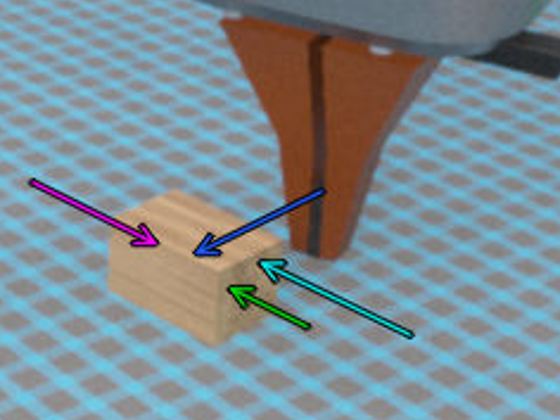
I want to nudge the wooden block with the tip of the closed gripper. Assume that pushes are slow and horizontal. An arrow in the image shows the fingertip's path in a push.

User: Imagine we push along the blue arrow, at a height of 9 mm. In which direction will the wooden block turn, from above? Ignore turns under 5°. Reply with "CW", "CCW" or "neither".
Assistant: CCW
